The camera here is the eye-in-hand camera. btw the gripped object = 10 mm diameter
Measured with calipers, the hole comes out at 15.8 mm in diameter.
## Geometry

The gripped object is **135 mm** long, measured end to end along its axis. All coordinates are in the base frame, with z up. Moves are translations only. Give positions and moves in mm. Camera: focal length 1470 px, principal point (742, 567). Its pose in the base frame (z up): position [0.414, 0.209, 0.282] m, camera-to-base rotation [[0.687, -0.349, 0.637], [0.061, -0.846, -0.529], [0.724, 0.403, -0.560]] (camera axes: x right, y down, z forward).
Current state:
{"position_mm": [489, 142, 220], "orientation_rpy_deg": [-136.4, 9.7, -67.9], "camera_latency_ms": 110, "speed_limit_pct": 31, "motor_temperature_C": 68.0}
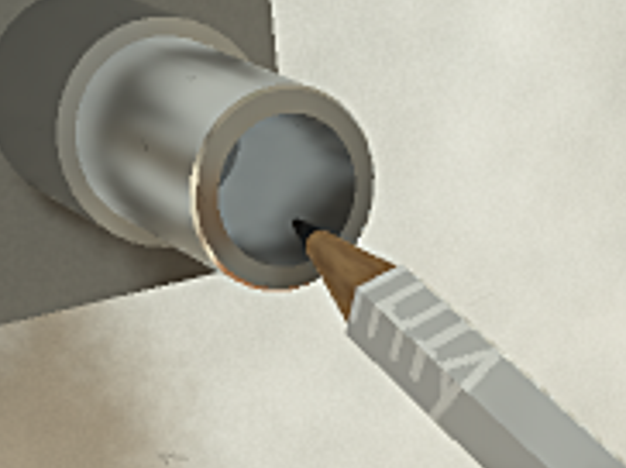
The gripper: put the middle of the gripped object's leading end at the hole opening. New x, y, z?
[489, 145, 220]
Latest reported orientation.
[-136.4, 9.7, -67.9]
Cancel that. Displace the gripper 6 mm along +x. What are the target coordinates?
[495, 142, 220]
